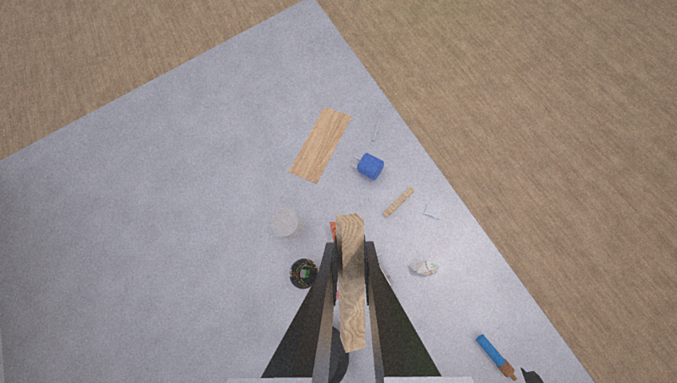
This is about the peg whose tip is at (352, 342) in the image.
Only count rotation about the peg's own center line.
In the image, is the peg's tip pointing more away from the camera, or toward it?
Away
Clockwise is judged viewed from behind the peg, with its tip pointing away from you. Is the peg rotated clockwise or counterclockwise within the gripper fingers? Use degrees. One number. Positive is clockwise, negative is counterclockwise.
-17
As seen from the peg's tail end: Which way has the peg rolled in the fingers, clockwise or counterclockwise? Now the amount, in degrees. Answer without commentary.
Counterclockwise, 17°
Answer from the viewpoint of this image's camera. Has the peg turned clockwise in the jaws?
No
